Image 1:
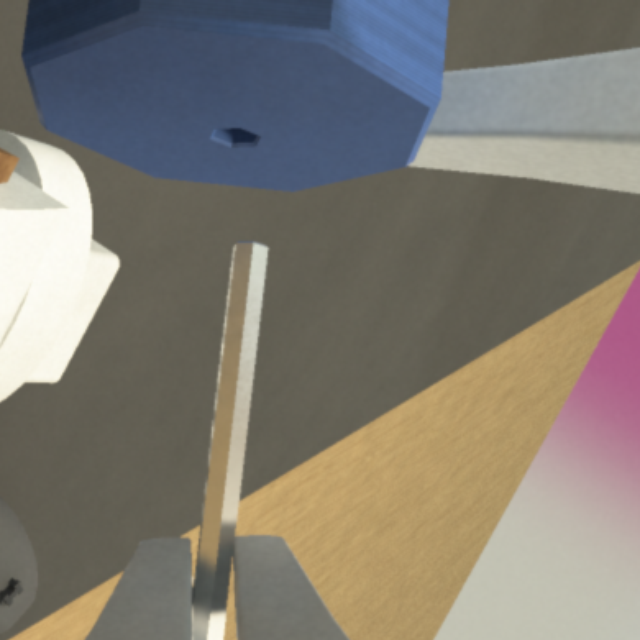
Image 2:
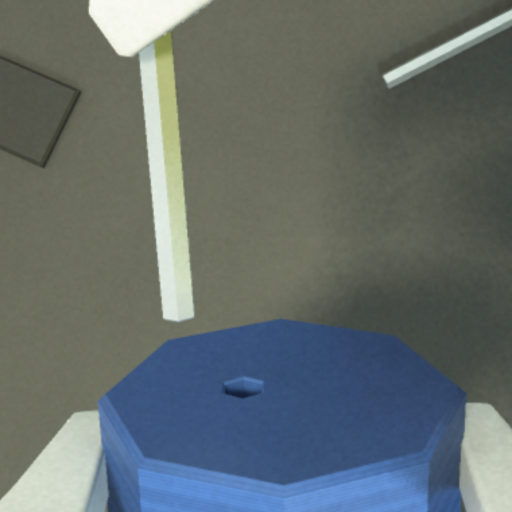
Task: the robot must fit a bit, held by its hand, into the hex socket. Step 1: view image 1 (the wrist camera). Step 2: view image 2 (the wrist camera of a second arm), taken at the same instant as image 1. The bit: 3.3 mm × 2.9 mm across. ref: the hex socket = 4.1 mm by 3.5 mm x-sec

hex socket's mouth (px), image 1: (235, 137)
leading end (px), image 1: (250, 245)
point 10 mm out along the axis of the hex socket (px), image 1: (223, 250)
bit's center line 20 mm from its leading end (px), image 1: (224, 470)
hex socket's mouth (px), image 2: (243, 387)
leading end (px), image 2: (179, 316)
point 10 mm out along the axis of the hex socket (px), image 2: (239, 291)
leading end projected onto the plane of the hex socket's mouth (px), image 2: (183, 388)
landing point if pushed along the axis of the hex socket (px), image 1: (259, 162)
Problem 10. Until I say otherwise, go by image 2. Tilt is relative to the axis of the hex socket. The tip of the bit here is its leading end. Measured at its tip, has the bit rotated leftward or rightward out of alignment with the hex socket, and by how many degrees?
Rightward, 2°
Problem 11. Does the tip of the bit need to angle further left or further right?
Further left
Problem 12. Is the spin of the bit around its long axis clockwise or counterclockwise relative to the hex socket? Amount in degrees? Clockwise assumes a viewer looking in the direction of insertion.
1° counterclockwise
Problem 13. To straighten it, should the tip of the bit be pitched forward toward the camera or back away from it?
The tip should be pitched back away from the camera.
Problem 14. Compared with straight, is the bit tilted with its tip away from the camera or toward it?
It's tilted with its tip toward the camera.
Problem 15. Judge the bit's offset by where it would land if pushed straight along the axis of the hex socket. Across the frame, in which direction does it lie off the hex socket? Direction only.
left
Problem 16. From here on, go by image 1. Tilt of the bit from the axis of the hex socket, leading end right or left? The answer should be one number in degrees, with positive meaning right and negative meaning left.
+1
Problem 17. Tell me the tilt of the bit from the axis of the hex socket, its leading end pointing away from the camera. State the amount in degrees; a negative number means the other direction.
-2
